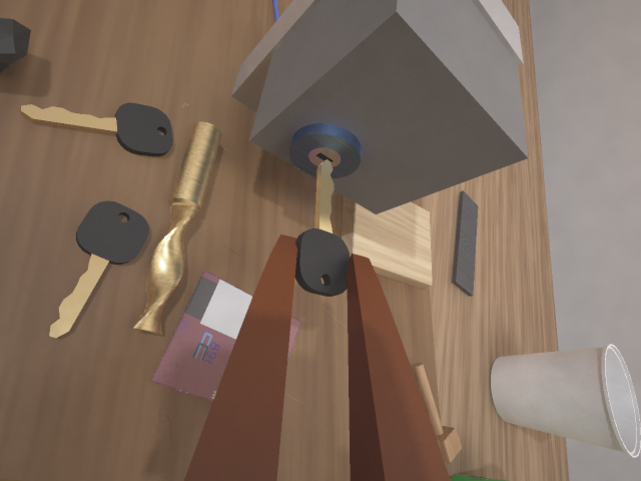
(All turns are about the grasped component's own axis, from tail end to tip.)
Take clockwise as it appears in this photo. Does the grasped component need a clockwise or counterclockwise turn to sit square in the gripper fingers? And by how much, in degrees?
24.2° counterclockwise
